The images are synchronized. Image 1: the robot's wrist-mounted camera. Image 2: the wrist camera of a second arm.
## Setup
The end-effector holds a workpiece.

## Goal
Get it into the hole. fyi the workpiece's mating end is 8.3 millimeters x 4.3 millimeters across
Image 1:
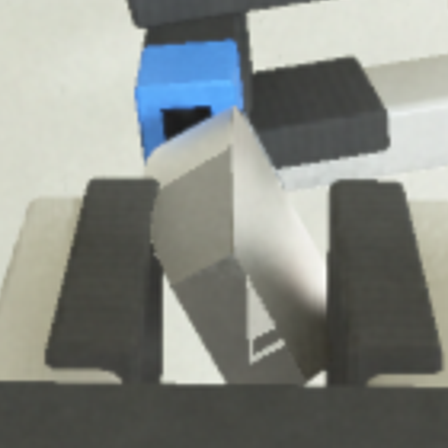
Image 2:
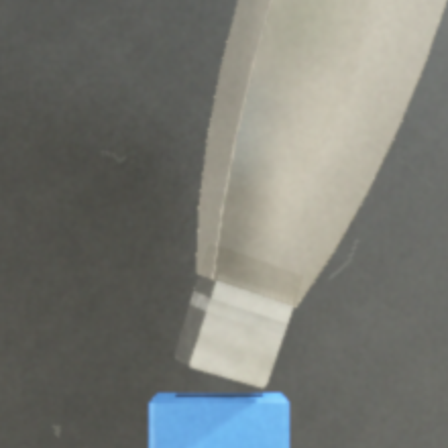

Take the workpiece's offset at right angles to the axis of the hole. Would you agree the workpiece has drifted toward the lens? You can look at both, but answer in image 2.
Yes

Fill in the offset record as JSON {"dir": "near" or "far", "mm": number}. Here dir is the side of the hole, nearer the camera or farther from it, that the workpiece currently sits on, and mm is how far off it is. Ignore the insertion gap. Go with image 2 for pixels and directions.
{"dir": "near", "mm": 5.1}

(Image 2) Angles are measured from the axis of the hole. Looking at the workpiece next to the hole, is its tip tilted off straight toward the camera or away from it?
Its tip is tilted off away from the camera.

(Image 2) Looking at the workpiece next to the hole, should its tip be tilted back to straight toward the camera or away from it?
Its tip should be tilted back toward the camera.

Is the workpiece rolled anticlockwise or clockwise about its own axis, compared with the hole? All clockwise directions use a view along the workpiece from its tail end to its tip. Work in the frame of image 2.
anticlockwise

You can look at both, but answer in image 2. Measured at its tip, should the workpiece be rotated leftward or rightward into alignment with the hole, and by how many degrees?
Rightward, 19°

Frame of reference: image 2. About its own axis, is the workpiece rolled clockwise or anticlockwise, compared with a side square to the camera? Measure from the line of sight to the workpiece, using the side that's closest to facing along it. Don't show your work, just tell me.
anticlockwise

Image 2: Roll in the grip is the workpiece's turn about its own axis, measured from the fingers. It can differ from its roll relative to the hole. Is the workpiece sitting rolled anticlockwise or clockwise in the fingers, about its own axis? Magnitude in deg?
anticlockwise, 30°
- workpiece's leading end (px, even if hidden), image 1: [242, 156]
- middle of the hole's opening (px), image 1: [190, 147]
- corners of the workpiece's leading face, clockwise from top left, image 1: [203, 130], [241, 109], [281, 181], [243, 202]
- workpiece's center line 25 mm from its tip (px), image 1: [241, 209]
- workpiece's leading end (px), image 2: [219, 373]
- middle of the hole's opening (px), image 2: [219, 395]
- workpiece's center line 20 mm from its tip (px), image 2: [287, 165]
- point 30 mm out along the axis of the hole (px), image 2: [217, 82]
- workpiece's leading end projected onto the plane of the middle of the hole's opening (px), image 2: [219, 399]
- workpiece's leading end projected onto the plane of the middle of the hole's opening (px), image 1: [243, 143]

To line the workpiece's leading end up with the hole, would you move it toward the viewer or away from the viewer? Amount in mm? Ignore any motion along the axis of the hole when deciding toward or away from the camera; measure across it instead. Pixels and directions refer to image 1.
away, 0.9 mm

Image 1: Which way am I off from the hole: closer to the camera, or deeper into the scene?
Closer to the camera.
